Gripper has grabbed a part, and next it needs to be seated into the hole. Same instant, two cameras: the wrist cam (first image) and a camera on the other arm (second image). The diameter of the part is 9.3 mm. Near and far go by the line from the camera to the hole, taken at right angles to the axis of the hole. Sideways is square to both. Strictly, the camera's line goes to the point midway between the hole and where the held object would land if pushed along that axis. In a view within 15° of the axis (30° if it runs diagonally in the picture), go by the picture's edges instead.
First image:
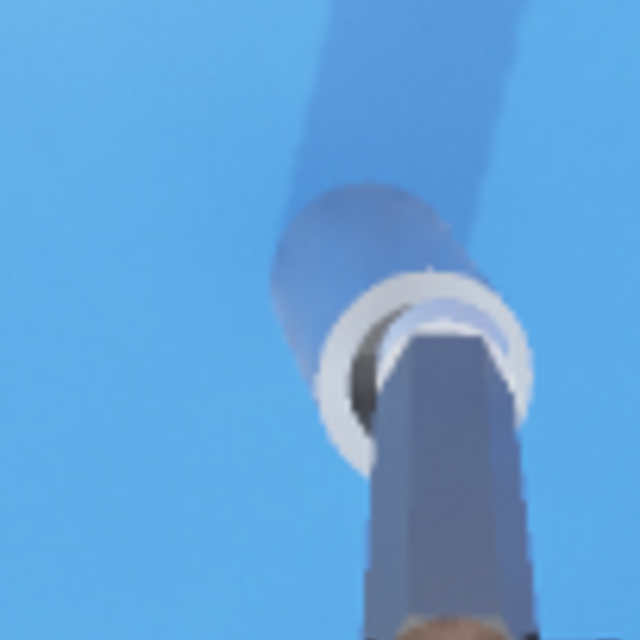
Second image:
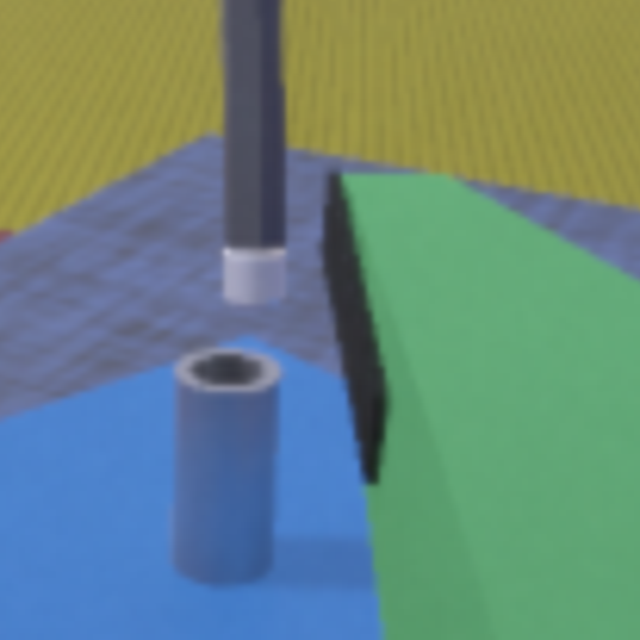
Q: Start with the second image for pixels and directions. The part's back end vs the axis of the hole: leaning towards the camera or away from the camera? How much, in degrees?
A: 9° away
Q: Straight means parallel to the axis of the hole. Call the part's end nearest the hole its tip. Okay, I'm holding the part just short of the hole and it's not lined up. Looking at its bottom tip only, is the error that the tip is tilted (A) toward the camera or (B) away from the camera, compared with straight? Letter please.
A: A
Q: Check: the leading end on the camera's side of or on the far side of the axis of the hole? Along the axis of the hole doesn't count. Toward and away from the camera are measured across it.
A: Far side
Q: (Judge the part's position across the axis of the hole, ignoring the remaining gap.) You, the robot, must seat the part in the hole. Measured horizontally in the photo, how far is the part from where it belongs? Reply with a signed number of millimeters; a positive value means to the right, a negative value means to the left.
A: +3.7 mm
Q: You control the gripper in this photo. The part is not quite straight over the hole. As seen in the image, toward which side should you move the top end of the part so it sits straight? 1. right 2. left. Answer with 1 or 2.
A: 1
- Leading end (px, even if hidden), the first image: (444, 362)
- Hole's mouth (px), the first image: (425, 380)
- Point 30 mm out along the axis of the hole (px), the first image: (497, 502)
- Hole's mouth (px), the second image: (228, 370)
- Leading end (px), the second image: (255, 302)
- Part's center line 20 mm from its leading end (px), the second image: (254, 167)
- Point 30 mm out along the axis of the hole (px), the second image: (232, 177)
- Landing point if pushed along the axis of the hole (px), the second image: (253, 367)
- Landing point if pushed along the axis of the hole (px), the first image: (422, 326)
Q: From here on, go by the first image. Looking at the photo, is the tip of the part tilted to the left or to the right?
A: To the right.
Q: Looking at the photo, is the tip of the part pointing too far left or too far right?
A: It's pointing too far right.
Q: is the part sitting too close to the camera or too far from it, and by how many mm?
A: too close to the camera, 3.5 mm
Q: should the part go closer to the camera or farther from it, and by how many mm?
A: farther from the camera, 3.5 mm
